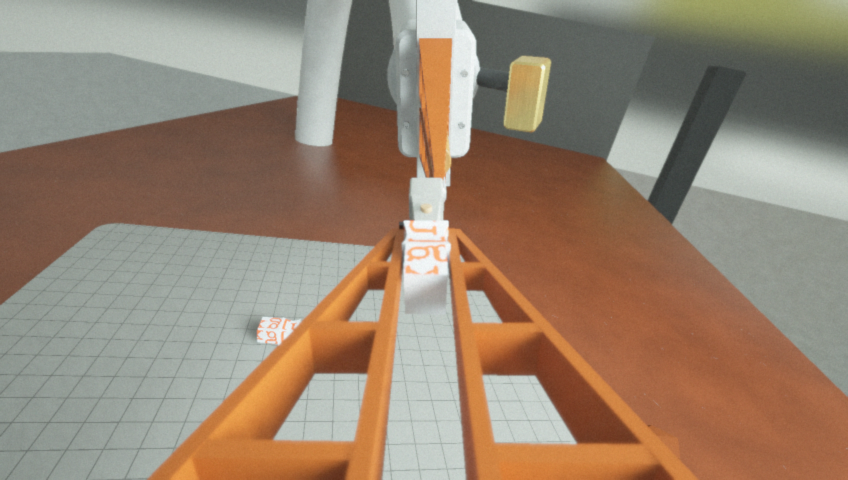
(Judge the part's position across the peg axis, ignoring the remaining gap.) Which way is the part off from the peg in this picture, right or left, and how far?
Left, 6.4 mm
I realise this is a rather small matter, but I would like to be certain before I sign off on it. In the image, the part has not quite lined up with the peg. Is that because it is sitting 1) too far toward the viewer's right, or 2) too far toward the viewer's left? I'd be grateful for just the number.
2
